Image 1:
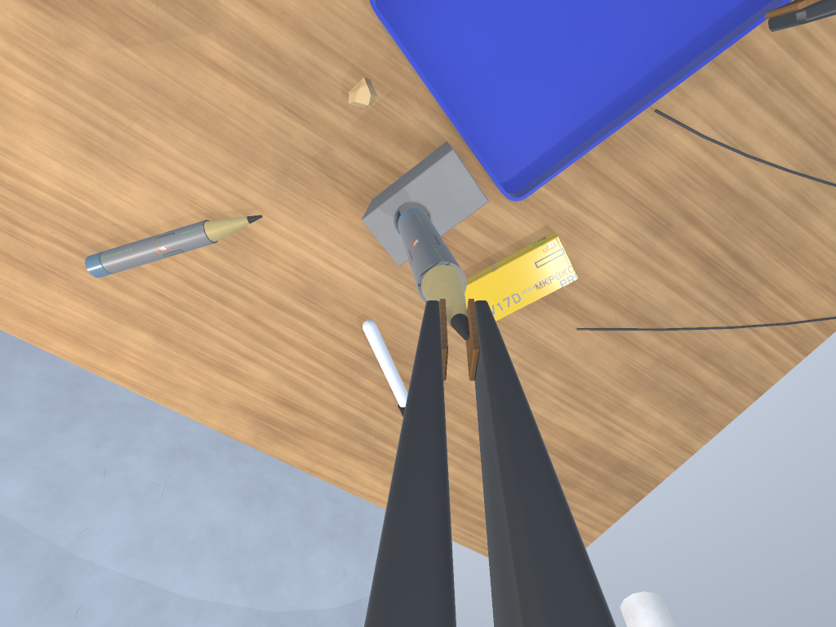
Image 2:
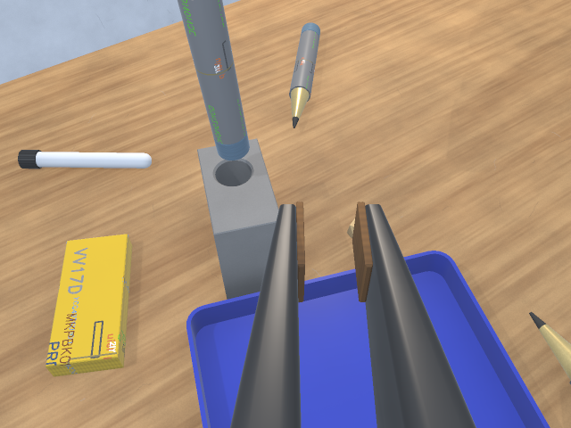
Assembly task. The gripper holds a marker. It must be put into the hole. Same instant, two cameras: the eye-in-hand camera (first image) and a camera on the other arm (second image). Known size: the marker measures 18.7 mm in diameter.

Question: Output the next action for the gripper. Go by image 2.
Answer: Swing the marker's rear end 3° to the right and 6° away from the viewer, pivoting on its leading end. Move the marker 2 mm to the left and 2 mm away from the viewer. Then slide it straight in.
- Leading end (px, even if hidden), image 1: (413, 223)
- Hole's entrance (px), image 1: (413, 220)
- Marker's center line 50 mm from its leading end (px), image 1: (424, 247)
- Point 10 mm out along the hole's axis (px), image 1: (413, 224)
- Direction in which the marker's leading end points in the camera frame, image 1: [-0.12, -0.40, 0.91]
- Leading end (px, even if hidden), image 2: (233, 149)
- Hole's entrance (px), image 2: (233, 171)
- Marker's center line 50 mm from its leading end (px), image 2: (218, 82)
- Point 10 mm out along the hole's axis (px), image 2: (231, 159)
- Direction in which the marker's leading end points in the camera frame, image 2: [0.07, 0.56, 0.83]
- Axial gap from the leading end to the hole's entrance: 20 mm
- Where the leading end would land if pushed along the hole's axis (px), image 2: (236, 173)
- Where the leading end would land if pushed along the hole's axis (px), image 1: (414, 216)
